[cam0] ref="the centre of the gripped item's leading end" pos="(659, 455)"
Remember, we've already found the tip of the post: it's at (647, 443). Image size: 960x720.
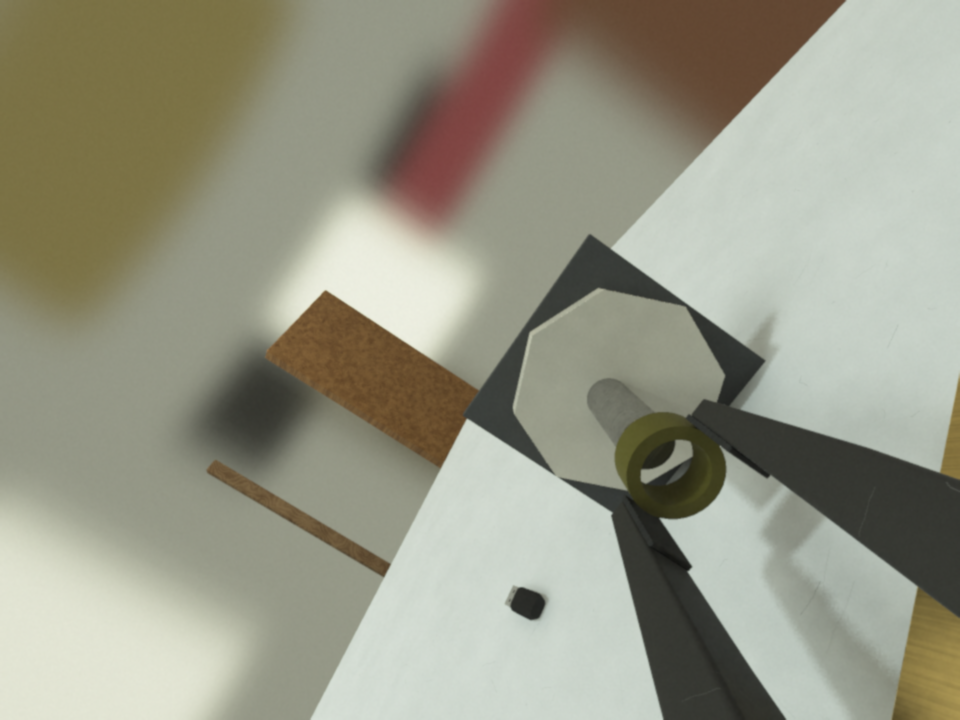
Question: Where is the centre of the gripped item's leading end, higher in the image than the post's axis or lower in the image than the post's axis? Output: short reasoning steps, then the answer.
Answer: Leading end at (659, 455), post at (647, 443)
Gap along the axis ≈ 7.3 mm
Pushed straight on, it lands at (652, 446)
Its miss has a component of 3.3 px toward the bottom of the picture
Scale that way ≈ 2.89 px/mm
Offset = 3.3 / 2.89 = 1.1 mm
Final answer: Lower
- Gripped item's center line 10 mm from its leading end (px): (671, 468)
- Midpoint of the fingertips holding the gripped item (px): (671, 468)
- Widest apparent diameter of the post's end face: 57 px
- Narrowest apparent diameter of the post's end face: 52 px
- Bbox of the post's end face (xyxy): [619, 416, 675, 469]
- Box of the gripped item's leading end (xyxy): [614, 411, 705, 497]
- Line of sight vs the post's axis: 27°
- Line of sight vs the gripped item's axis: 29°
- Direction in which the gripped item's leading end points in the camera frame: [0.00, -0.20, 0.98]
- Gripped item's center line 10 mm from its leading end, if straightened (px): (671, 468)
